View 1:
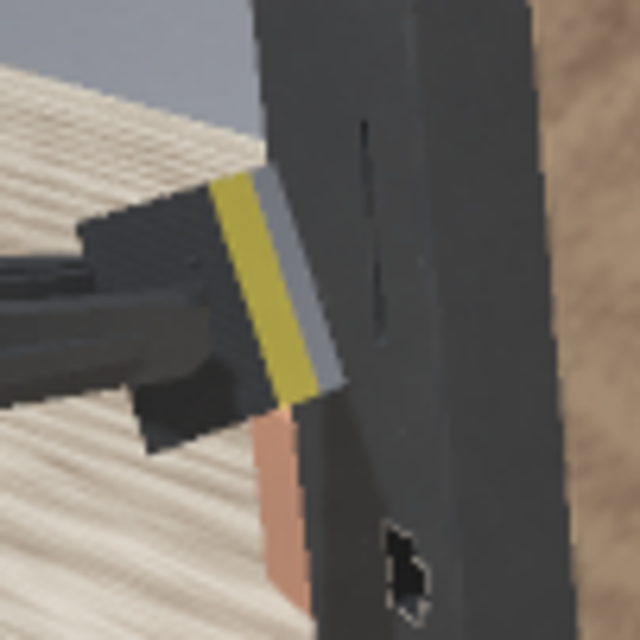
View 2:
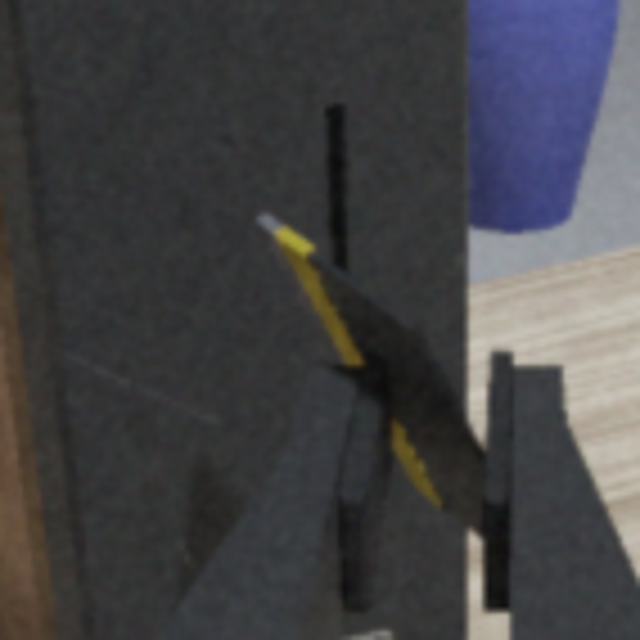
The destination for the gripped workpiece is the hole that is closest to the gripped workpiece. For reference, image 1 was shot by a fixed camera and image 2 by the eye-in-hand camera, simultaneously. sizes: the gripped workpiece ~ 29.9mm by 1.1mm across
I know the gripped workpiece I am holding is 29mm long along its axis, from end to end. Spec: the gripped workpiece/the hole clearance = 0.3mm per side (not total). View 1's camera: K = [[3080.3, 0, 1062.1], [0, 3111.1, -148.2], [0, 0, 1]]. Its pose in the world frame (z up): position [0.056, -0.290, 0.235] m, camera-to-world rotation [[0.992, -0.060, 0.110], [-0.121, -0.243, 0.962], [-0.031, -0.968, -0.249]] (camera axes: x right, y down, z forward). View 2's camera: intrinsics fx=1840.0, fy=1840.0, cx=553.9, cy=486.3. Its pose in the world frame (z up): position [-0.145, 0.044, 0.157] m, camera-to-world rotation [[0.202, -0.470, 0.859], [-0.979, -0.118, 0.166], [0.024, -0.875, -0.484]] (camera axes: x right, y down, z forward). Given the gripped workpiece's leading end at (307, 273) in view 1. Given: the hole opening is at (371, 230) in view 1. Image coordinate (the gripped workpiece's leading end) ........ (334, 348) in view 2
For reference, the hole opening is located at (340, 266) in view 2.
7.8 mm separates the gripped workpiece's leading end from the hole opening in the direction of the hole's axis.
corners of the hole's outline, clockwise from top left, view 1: (357, 117), (364, 120), (384, 342), (378, 338)
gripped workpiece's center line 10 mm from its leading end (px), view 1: (242, 295)
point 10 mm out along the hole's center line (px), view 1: (303, 252)
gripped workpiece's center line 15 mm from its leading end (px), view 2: (410, 408)
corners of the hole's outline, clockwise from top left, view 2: (326, 108), (343, 106), (353, 410), (337, 413)
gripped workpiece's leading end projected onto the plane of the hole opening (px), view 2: (307, 316)
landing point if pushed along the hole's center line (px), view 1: (360, 256)
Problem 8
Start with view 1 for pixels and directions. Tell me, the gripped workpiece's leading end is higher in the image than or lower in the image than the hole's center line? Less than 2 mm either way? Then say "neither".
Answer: lower
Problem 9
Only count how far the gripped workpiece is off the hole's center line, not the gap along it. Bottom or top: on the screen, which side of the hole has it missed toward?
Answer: bottom
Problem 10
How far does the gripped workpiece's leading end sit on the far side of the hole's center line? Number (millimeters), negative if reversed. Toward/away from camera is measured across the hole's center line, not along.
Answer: +5.0
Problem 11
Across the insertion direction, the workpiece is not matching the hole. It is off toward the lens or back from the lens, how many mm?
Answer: Back from the lens, 5.0 mm.
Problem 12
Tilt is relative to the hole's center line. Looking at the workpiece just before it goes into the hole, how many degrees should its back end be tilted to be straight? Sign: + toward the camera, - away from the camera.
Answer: -6°
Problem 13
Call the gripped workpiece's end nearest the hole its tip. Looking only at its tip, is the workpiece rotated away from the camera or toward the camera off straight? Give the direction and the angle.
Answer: Away from the camera, 6°
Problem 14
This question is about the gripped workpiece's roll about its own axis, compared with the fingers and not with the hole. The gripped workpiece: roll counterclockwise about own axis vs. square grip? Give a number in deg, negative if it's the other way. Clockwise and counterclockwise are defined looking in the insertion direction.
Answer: +25
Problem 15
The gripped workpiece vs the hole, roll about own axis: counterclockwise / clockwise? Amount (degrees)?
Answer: 25° counterclockwise
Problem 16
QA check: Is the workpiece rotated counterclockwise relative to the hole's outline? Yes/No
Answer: Yes
